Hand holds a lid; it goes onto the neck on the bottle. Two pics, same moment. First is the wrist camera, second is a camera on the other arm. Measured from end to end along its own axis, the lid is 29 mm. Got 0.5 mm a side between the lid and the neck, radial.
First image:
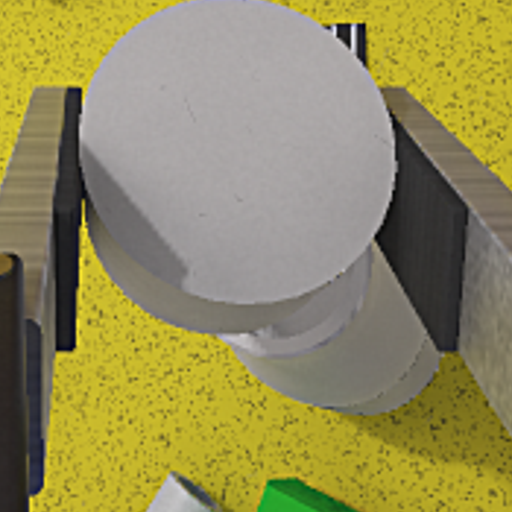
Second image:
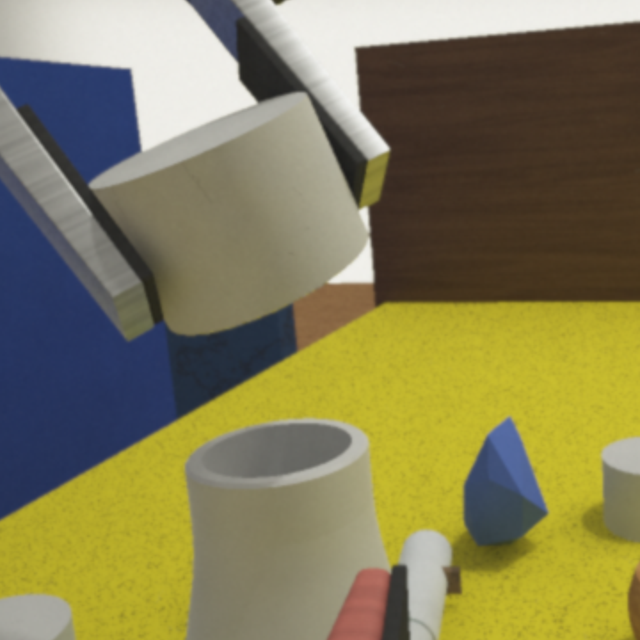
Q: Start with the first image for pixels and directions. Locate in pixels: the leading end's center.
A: [214, 195]
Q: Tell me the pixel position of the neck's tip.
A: [271, 253]
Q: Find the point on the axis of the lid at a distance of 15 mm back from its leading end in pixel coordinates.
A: [224, 168]
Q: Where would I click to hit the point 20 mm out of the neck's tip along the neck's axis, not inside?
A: [245, 232]
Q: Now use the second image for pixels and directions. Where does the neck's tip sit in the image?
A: [278, 448]
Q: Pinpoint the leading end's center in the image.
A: [270, 276]
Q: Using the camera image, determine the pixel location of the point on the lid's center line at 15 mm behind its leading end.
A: [235, 207]
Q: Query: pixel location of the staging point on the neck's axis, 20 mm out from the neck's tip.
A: [268, 352]
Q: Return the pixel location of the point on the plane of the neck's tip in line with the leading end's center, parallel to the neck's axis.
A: [288, 450]
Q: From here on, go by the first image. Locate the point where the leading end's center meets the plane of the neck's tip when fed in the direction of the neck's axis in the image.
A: [265, 238]
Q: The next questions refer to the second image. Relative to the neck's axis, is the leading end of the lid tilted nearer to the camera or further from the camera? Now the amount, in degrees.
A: 8 degrees further
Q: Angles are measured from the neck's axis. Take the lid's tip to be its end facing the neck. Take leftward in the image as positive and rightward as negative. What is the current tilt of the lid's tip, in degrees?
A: -20°
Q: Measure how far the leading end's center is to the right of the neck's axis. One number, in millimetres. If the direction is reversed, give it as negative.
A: 2
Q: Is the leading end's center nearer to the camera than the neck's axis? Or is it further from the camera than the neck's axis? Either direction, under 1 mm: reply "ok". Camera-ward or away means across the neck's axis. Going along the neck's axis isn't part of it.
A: nearer
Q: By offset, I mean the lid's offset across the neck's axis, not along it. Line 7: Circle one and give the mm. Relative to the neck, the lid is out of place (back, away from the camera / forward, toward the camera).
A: Forward, toward the camera, 2 mm
